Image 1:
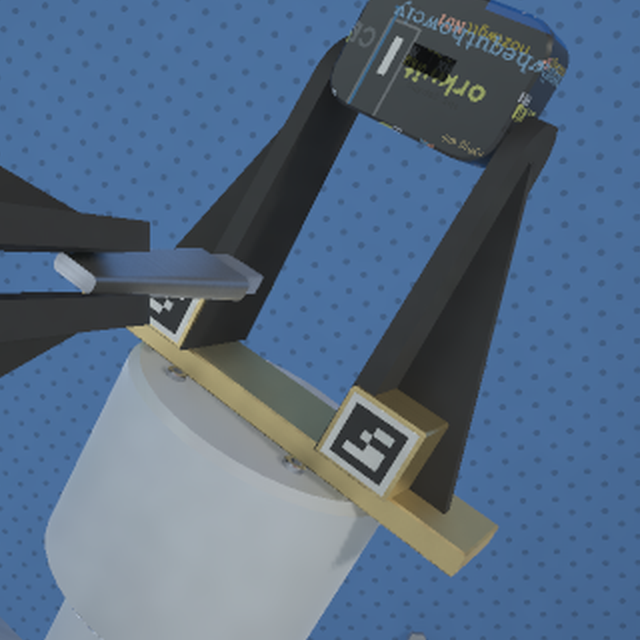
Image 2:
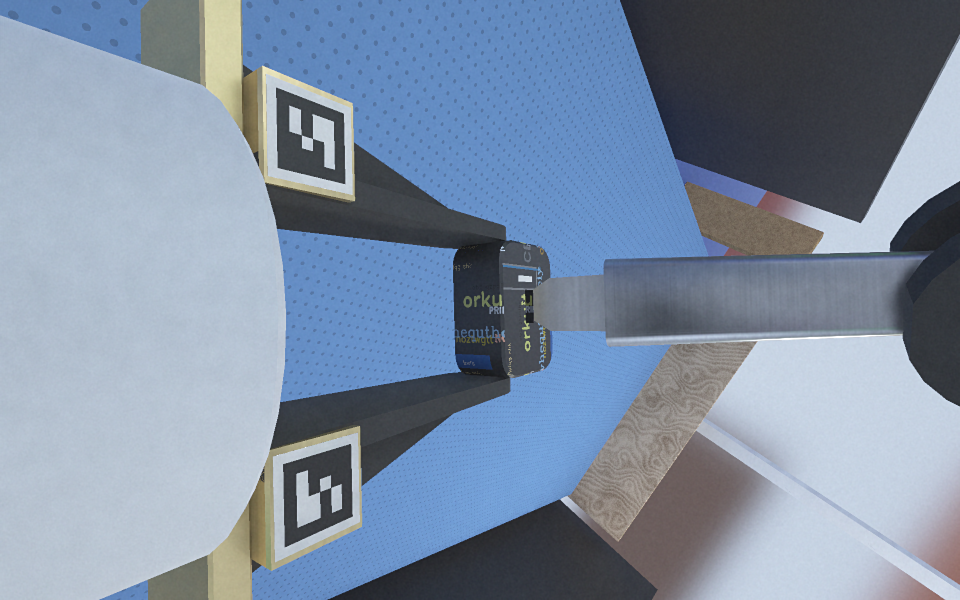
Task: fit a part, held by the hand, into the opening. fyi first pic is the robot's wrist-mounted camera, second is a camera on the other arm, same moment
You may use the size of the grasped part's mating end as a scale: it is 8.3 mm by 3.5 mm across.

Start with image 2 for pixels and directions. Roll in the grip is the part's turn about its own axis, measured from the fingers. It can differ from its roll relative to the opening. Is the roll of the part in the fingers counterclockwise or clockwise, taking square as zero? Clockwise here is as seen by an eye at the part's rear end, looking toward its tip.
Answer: clockwise
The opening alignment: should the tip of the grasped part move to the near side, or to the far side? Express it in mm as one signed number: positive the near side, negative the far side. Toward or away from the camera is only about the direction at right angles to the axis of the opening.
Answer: -48.2
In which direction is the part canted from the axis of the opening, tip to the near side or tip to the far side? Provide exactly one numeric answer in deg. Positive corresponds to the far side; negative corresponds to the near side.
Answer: 0
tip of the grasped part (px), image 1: (249, 273)
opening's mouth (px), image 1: (429, 62)
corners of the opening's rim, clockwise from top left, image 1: (414, 42), (457, 60), (444, 83), (402, 64)
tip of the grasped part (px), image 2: (536, 305)
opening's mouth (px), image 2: (529, 306)
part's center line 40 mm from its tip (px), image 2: (849, 295)
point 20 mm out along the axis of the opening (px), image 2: (597, 304)
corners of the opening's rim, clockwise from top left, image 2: (524, 289), (532, 289), (533, 322), (525, 323)
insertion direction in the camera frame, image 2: [-0.82, 0.03, 0.58]
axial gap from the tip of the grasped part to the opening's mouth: 27.8 mm
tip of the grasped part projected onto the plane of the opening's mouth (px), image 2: (412, 309)
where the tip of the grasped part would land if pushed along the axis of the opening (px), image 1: (310, 274)
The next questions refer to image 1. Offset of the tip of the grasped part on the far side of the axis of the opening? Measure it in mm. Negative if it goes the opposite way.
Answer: 11.1
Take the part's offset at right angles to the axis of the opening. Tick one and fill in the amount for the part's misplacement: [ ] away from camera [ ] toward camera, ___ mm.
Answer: Away from camera, 11.1 mm
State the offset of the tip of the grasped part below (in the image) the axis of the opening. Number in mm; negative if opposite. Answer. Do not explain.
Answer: 46.9
